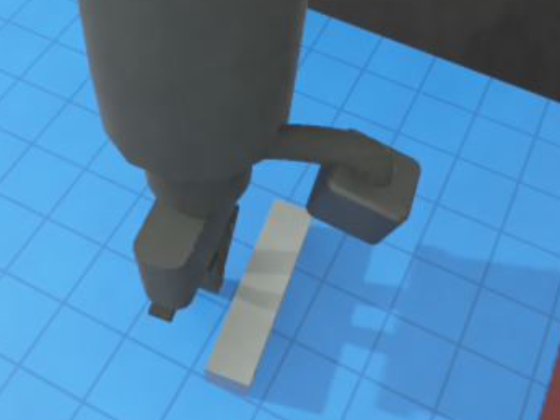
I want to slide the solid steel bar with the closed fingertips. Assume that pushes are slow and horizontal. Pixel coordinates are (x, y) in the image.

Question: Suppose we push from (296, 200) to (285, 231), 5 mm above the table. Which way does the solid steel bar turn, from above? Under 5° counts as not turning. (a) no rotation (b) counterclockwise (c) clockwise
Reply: a
